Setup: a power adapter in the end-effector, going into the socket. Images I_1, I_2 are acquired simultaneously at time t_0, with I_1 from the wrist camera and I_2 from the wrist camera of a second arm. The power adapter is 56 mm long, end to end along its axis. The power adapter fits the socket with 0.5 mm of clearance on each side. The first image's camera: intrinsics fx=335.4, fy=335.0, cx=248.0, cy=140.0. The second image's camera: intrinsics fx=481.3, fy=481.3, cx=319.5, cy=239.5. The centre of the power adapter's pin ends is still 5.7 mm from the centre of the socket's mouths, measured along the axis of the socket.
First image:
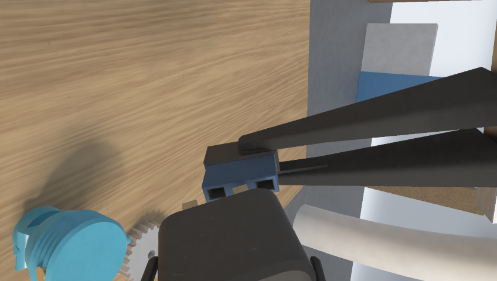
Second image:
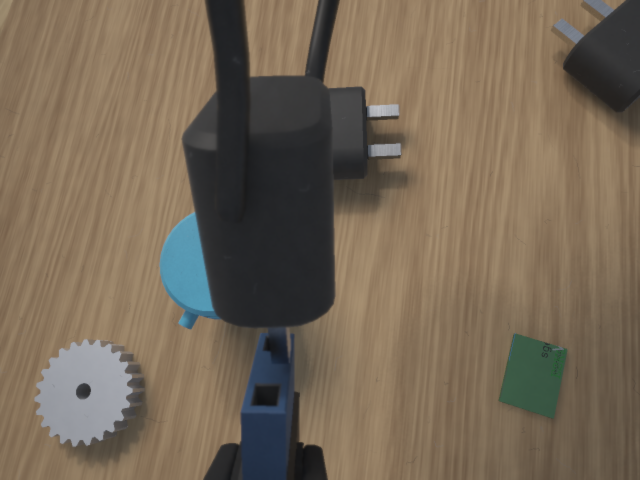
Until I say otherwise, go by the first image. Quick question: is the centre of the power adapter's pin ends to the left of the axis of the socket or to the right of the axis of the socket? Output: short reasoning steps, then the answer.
Tip at (215, 196), socket at (240, 189)
Gap along the axis ≈ 5.7 mm
Pushed straight in, it lands at (216, 189)
Its miss has a component of 23.7 px to the left
Scale that way ≈ 2.25 px/mm
Offset = 23.7 / 2.25 = 10.5 mm
Answer: left
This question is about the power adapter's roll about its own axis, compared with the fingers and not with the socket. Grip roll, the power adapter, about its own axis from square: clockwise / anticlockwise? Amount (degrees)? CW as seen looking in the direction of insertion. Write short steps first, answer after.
Across its tip, its midline runs from (183, 206) to (246, 187)
Square in the fingers, that would run from (181, 201) to (247, 192)
So it's rolled about 12° anticlockwise
Answer: 12 degrees anticlockwise
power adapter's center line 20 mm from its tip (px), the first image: (222, 227)
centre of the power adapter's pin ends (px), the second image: (284, 324)
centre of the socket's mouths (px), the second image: (271, 366)
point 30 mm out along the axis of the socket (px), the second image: (270, 244)
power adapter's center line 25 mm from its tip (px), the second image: (276, 238)
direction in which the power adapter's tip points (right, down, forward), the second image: [0.03, 0.86, 0.51]
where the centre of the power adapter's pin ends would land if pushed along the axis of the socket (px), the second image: (284, 344)
